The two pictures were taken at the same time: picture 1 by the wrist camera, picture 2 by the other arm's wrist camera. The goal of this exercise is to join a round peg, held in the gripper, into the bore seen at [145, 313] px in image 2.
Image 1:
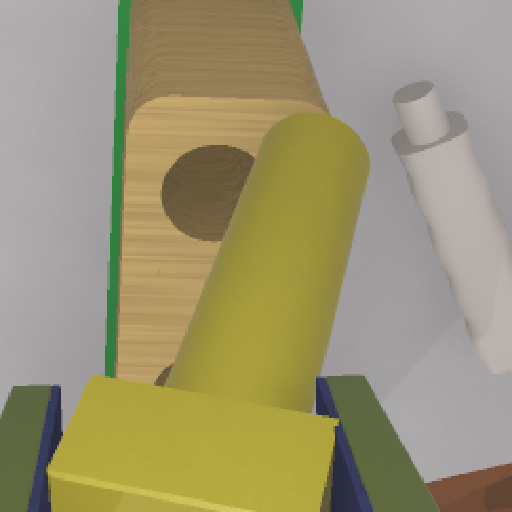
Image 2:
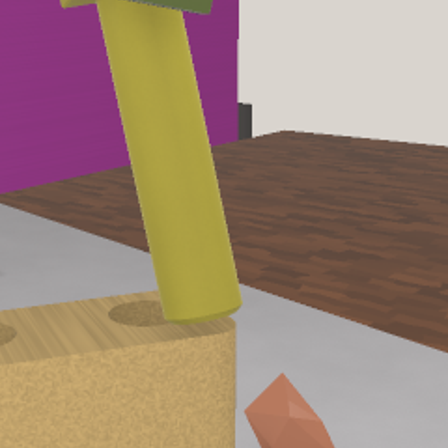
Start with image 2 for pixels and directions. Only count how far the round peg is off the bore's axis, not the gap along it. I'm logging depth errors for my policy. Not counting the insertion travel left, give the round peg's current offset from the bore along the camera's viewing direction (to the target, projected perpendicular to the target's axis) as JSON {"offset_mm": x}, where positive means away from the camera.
{"offset_mm": -13}

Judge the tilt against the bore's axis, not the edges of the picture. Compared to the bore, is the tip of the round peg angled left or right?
Right.

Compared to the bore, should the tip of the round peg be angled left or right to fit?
Left.

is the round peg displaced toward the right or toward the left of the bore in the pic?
toward the right

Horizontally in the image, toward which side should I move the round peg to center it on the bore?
The left.

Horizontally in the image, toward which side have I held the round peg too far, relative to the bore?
The right.

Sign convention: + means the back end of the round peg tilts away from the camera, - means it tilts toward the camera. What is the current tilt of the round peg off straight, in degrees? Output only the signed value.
+13

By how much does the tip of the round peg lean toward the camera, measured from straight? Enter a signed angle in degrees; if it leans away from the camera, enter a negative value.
13°

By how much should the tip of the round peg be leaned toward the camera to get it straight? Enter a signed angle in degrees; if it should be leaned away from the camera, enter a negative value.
-13°
